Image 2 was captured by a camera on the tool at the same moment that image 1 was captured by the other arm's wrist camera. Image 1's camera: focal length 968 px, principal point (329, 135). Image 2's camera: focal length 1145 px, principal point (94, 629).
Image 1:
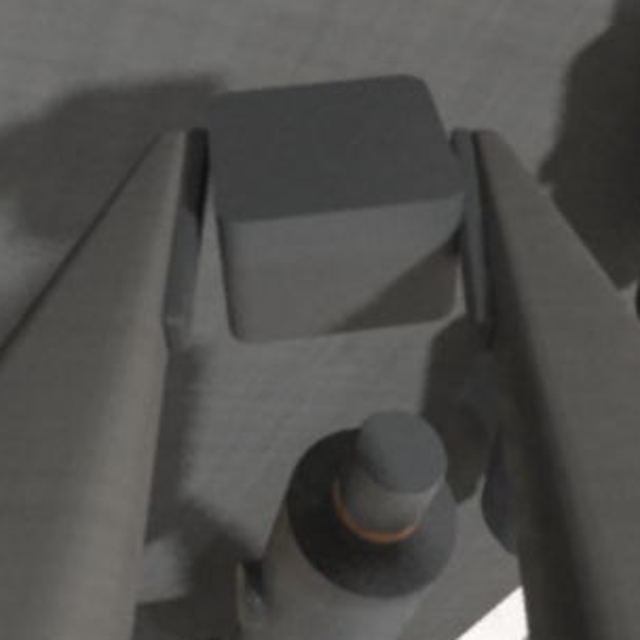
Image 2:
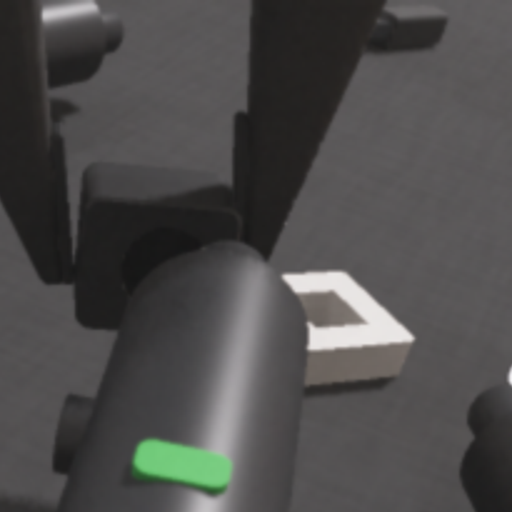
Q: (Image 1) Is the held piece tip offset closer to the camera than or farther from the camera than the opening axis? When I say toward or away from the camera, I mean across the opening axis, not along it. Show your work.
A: Image 1: tip at (401, 451), opening at (343, 263)
Image 2: tip at (228, 280), opening at (165, 271)
Let g be the gap along the axis, d the offset away from image 1's camera, and s the offset to the right in image 1
s ≈ 7.6 mm
In image 1 it looks 24.1 mm out along the axis: 0.7 g - 0.71 d + 0.03 s = 24.1
In image 2 it looks 3.0 mm out along the axis: 0.37 g + 0.92 d + 0.11 s = 3.0
Solving: g = 25.9 mm, d = -8.1 mm
=> closer
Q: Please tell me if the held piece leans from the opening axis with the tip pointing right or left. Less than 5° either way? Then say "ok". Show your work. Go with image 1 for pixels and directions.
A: Tip at (401, 451)
50 mm back along its center line: (325, 602)
If it were straight, that would be at (392, 634)
The difference has a component of 68.4 px left
At about 6.17 px/mm, that's 68.4 / 6.17 = 11.1 mm
Its rear end leans asin(11.1 / 50) = 13° that way, so its tip points right
=> right
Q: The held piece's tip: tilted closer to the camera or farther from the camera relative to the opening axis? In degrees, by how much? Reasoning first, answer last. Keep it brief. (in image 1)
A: Tip at (401, 451)
50 mm back along its center line: (325, 602)
If it were straight, that would be at (392, 634)
The difference has a component of 24.7 px farther from the camera
At about 6.23 px/mm, that's 24.7 / 6.23 = 4.0 mm
Its rear end leans asin(4.0 / 50) = 5° that way, so its tip points closer to the camera
=> closer, 5°
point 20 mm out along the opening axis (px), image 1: (344, 370)
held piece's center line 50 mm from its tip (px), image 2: (179, 493)
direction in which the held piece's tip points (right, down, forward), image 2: [0.19, -0.69, 0.70]
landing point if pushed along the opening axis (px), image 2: (209, 218)
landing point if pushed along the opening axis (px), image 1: (408, 315)
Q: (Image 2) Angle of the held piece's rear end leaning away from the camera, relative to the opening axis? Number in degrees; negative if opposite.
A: 2
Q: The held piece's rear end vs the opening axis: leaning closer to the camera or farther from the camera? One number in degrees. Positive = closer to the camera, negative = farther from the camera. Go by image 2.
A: -2
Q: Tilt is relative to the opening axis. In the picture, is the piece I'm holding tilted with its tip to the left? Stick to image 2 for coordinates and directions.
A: No
